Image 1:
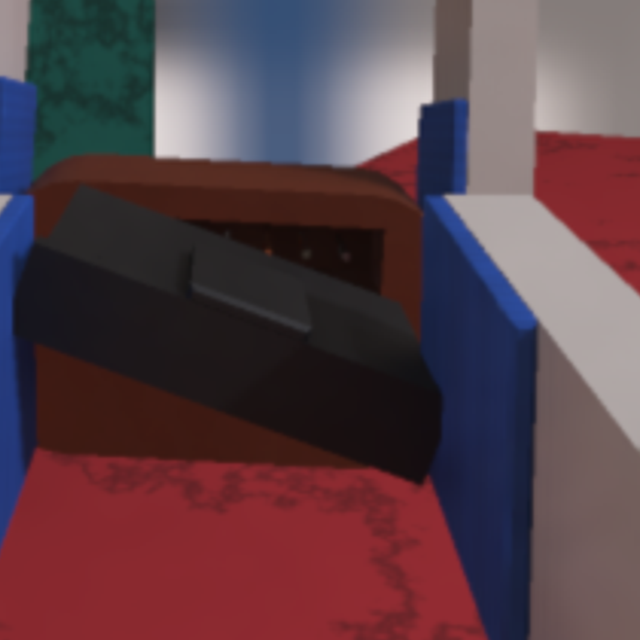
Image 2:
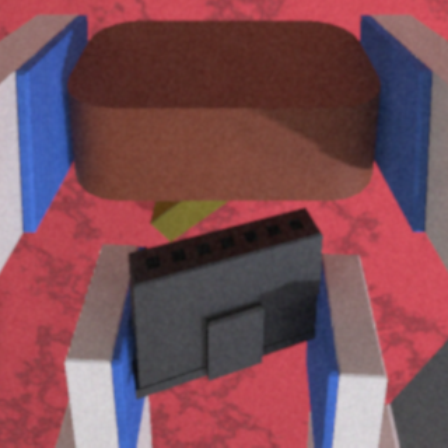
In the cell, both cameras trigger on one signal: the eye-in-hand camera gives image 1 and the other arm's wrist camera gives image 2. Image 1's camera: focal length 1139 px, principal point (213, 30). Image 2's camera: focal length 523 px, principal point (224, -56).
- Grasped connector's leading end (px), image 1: (228, 274)
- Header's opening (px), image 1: (229, 254)
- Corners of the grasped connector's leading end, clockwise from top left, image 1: (81, 182), (399, 301), (374, 365), (57, 247)
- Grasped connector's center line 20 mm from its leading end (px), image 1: (228, 349)
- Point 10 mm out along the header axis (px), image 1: (229, 281)
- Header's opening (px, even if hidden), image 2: (229, 168)
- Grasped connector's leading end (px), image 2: (227, 242)
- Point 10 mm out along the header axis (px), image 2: (228, 218)
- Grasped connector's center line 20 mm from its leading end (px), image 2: (227, 332)
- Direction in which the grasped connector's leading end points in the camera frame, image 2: [0.00, -0.96, -0.28]
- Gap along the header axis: 13.4 mm
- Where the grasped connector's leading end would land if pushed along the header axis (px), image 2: (227, 175)
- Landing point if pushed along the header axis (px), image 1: (228, 239)

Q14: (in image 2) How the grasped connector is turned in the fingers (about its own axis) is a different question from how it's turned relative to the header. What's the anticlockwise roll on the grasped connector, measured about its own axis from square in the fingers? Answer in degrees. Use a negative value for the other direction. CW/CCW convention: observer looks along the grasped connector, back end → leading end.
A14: -21

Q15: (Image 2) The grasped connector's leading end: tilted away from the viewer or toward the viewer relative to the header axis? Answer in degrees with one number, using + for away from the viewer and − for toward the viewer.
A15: 0

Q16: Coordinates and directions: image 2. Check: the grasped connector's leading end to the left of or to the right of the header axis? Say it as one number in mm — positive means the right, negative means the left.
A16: -0.2

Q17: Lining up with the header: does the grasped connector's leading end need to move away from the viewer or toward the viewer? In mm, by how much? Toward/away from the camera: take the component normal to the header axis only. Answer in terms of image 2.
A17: Away, 1.7 mm

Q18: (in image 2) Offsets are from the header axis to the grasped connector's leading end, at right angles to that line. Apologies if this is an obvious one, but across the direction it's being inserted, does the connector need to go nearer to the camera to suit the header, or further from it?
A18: further

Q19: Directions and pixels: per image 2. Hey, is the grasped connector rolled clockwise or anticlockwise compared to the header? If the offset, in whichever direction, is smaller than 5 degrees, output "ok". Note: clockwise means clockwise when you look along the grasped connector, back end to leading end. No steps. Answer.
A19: Clockwise
